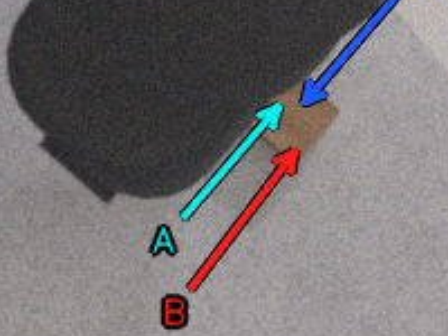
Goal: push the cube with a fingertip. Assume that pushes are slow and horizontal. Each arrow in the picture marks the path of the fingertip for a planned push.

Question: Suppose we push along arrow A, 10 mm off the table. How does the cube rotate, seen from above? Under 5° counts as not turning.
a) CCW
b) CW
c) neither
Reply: b
